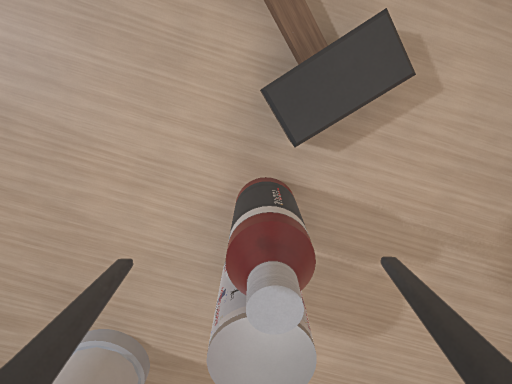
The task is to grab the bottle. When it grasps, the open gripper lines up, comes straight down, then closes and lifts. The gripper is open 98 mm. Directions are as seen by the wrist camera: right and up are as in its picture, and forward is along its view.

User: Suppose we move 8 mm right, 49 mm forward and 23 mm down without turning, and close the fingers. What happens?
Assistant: It's held firmly, and lifts cleanly.

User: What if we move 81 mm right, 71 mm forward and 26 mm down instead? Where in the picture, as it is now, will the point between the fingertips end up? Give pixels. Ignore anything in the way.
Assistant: [387, 277]

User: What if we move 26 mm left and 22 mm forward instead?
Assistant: [201, 251]

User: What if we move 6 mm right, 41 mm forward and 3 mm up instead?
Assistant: [267, 239]

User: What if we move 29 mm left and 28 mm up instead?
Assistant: [184, 191]
